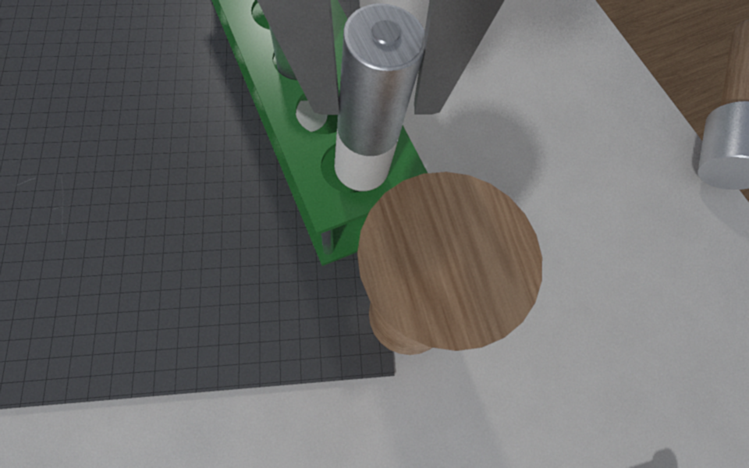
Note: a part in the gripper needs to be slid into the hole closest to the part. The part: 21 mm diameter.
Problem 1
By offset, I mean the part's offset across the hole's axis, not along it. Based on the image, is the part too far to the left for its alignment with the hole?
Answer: No
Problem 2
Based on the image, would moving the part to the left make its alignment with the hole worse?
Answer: No
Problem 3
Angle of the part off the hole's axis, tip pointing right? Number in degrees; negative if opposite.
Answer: -3
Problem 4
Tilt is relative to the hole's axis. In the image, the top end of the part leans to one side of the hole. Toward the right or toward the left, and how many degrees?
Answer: Toward the right, 3°
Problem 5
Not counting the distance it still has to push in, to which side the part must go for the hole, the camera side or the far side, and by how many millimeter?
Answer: To the far side, 3.5 mm.
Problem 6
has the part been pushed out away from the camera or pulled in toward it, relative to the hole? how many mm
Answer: pulled in toward the camera, 3.5 mm
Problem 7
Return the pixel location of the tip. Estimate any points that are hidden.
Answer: (361, 166)
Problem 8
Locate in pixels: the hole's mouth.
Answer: (350, 165)
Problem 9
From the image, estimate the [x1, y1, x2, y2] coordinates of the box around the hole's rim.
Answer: [320, 140, 380, 192]
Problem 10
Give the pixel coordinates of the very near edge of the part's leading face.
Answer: (360, 191)
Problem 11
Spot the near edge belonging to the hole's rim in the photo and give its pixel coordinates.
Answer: (349, 192)
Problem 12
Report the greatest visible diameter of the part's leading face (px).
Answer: 54
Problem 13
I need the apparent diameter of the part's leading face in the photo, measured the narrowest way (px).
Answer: 47
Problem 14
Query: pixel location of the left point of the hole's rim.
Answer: (320, 164)
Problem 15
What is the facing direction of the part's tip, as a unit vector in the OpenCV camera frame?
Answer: [-0.11, 0.34, 0.93]
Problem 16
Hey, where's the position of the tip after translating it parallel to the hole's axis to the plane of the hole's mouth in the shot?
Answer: (361, 174)
